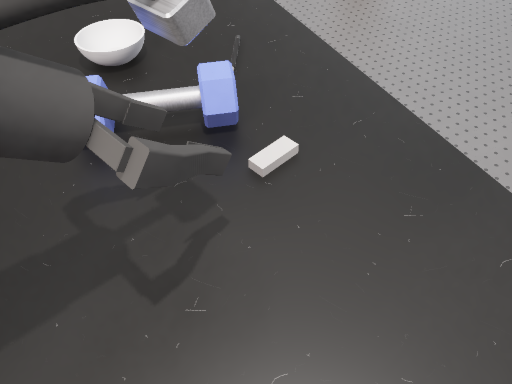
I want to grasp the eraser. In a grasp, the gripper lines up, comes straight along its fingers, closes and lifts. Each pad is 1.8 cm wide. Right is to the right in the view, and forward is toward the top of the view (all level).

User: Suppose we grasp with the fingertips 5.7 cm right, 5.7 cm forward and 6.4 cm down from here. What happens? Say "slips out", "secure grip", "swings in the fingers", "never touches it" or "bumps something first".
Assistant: slips out
